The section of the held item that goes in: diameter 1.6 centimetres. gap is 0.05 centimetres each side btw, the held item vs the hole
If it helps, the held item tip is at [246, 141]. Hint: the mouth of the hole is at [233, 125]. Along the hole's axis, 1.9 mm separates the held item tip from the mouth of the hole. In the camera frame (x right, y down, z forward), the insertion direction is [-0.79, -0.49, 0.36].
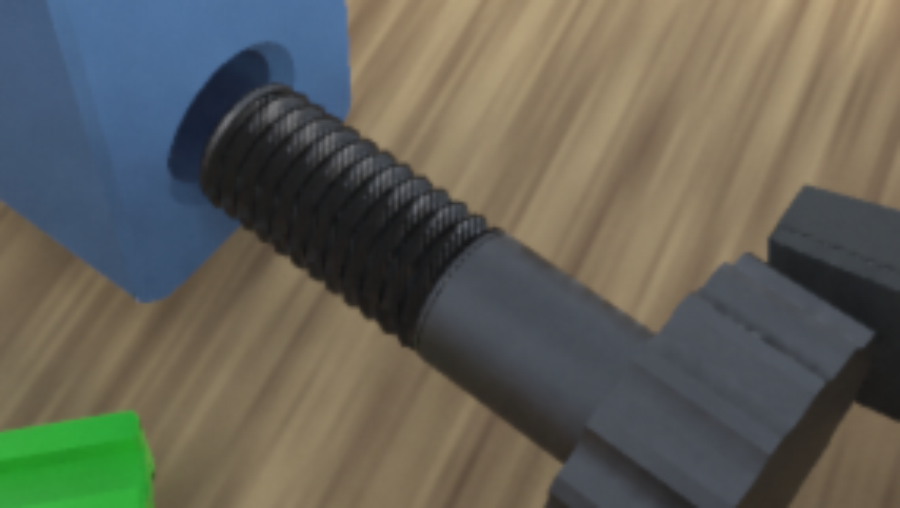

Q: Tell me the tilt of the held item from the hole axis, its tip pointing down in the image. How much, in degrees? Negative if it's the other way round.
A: -2
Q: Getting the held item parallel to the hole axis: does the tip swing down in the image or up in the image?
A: down
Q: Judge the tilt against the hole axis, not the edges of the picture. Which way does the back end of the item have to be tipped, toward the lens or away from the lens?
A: Away from the lens
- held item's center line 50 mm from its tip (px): [611, 400]
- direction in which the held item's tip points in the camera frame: [-0.75, -0.51, 0.42]
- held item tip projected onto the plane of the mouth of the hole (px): [233, 132]
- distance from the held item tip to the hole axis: 1.2 mm
